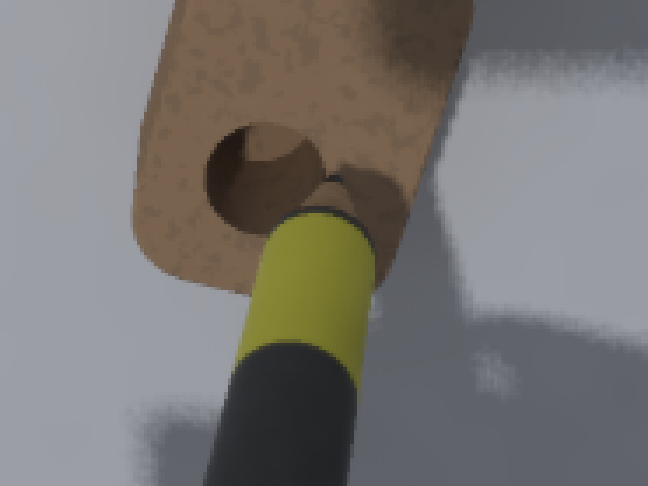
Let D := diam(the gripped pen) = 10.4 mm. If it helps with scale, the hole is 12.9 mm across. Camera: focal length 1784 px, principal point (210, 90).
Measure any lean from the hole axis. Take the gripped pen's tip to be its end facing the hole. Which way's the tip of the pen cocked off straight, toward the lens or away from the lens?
Toward
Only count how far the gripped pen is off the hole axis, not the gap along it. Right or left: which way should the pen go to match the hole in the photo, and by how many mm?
Left, 7.2 mm
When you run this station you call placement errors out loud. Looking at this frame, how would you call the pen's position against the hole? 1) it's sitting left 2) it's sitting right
2
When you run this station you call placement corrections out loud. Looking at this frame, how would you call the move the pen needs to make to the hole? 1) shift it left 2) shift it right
1
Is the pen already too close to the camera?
Yes
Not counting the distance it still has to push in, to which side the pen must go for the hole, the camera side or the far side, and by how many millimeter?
To the far side, 2.2 mm.
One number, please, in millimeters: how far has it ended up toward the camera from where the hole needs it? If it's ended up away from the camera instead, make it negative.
+2.2 mm
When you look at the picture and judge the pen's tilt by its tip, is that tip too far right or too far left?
The tip is too far right.
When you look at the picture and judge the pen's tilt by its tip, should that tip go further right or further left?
The tip should go further left.
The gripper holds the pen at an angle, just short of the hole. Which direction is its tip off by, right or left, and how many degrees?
Right, 9 degrees
